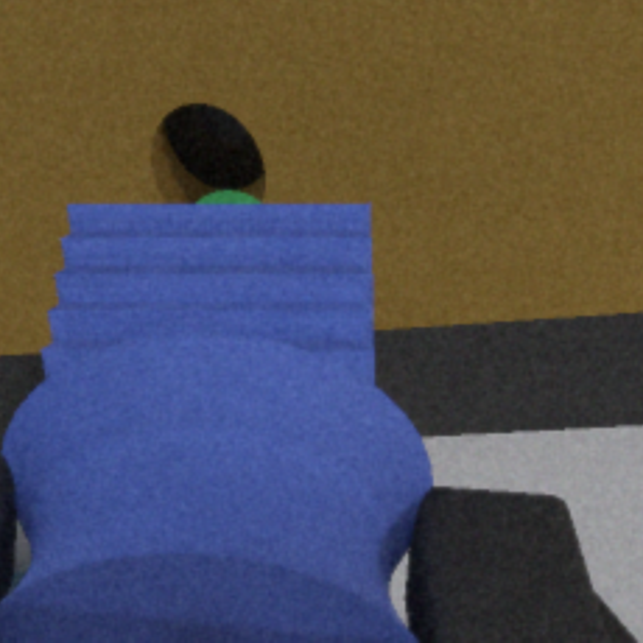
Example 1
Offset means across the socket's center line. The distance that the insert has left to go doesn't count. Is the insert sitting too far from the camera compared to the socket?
No
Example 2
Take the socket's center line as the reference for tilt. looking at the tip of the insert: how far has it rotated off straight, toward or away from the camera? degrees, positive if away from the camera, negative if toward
-9°
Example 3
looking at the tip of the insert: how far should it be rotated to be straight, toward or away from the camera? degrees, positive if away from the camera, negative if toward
+9°
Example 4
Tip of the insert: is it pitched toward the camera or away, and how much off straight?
Toward, 9°
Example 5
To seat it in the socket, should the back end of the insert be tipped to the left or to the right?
left
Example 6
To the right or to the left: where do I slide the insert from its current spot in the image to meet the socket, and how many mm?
To the left, 2.8 mm
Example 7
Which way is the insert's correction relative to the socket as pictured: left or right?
Left
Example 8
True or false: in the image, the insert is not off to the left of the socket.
True
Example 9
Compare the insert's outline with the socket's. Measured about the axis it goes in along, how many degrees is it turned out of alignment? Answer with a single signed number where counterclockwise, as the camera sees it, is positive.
-9 degrees
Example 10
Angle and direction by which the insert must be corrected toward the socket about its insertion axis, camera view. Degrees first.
9° counterclockwise
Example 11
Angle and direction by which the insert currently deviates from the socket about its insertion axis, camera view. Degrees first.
9° clockwise
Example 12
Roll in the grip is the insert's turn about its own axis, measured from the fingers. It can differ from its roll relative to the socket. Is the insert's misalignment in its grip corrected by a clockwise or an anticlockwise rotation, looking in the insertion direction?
Clockwise
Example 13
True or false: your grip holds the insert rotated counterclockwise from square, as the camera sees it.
True
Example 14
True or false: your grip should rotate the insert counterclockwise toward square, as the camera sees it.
False
